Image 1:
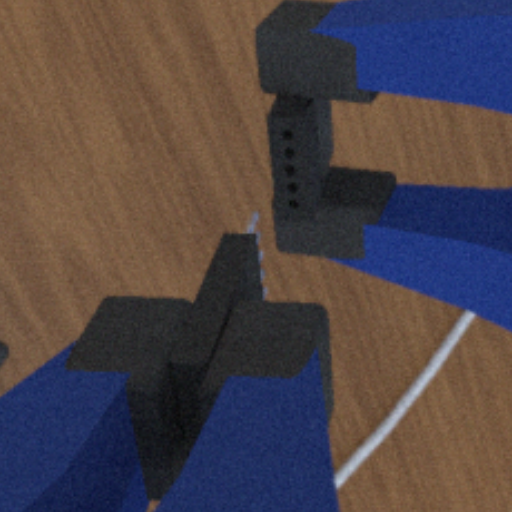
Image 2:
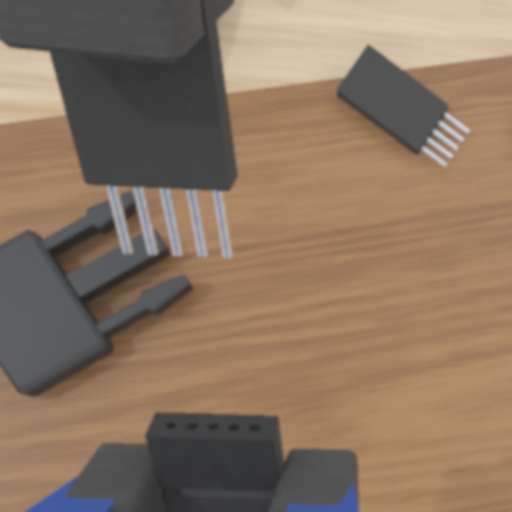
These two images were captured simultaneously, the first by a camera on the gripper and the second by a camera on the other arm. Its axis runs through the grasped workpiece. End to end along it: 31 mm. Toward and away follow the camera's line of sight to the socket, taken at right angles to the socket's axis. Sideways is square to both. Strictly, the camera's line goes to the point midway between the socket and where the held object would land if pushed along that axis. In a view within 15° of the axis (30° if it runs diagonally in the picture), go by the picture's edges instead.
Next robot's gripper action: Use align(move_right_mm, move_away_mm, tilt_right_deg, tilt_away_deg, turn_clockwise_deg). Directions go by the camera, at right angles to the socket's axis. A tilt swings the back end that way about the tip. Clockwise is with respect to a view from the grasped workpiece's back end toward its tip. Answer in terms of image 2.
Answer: align(0.0, -0.1, 0, 0, 0)
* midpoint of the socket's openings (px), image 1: [290, 170]
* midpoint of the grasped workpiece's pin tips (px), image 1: [259, 253]
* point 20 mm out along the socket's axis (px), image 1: [263, 244]
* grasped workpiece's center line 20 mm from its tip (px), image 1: [223, 351]
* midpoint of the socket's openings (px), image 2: [213, 425]
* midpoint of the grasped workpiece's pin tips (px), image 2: [178, 253]
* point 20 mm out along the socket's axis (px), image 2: [181, 272]
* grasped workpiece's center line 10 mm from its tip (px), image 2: [157, 153]
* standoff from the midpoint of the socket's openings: 22.0 mm
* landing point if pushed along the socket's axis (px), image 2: [213, 425]
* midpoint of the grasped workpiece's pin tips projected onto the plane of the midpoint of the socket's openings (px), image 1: [289, 171]
